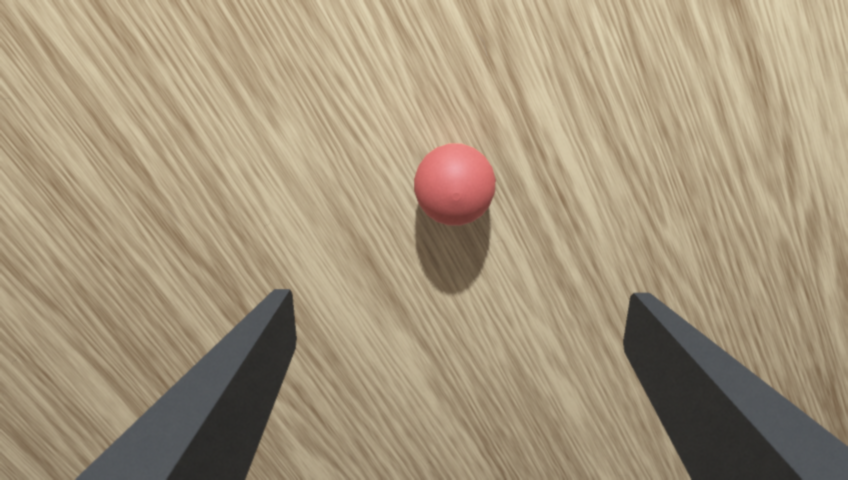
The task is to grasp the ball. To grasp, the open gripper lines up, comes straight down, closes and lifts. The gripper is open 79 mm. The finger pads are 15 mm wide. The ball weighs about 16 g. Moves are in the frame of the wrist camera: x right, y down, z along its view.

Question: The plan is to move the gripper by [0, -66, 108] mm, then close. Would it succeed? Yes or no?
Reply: No

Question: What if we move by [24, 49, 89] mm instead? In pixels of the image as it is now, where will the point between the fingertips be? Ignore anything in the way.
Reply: [505, 408]

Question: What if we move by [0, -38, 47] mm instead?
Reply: [450, 180]
